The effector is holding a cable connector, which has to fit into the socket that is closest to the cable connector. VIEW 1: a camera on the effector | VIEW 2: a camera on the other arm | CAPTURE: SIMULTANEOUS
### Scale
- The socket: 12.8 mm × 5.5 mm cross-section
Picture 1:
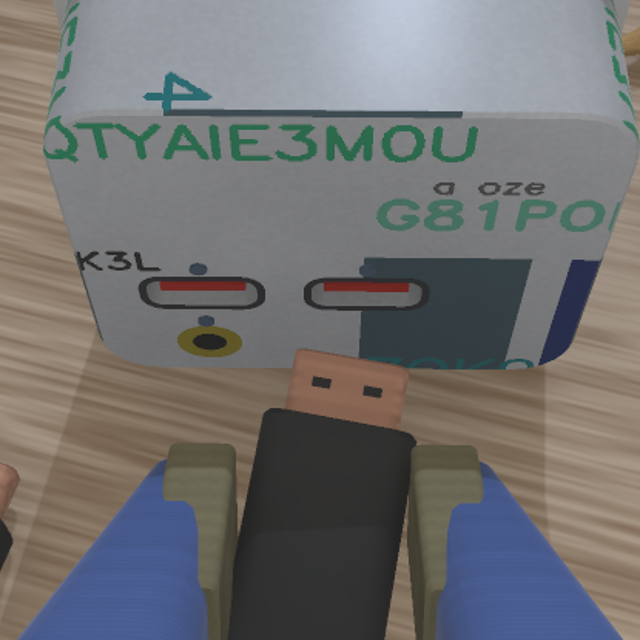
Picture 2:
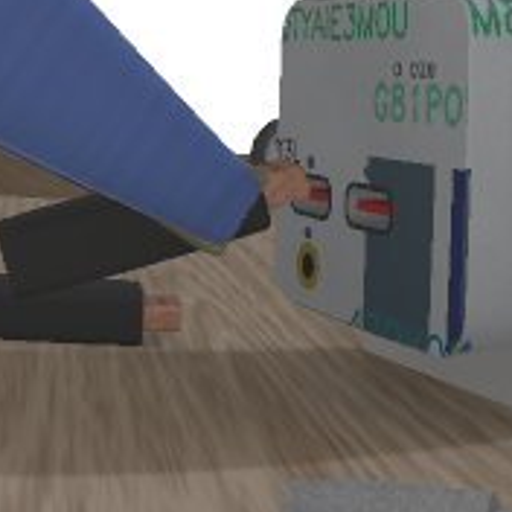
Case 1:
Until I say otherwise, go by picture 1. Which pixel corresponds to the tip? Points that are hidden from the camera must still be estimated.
(352, 360)

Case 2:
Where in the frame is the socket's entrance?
(366, 294)

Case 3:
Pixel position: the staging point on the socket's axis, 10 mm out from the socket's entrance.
(367, 371)

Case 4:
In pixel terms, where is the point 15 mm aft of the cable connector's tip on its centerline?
(327, 501)

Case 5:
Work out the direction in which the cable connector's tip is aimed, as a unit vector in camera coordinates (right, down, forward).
[0.18, -0.95, 0.27]

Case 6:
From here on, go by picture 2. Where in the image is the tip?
(296, 176)

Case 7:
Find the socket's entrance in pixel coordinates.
(368, 208)

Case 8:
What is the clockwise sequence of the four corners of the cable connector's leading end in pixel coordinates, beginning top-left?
(281, 155), (304, 164), (313, 197), (289, 186)

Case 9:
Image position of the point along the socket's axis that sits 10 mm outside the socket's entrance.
(308, 210)

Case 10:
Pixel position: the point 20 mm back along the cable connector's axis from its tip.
(166, 215)

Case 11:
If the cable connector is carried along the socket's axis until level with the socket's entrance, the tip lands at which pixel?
(363, 175)

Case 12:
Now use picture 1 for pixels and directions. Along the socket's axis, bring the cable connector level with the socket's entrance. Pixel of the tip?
(352, 271)

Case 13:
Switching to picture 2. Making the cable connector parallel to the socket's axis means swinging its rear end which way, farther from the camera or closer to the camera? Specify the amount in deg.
13° closer

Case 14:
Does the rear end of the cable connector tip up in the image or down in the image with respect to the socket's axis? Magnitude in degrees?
17° down

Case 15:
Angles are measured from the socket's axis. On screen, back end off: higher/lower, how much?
Lower, 17°

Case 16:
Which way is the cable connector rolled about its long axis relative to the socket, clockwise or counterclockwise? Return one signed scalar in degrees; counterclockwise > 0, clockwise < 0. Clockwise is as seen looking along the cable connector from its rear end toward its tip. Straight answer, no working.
0

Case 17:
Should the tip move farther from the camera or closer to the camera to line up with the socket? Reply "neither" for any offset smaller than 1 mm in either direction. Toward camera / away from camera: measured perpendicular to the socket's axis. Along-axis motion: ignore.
Closer

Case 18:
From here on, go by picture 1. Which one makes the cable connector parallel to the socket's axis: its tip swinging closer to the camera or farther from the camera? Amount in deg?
18° farther

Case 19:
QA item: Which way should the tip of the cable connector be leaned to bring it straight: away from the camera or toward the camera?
The tip should be leaned 18° away from the camera.

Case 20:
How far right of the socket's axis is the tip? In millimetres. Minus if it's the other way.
-1.6
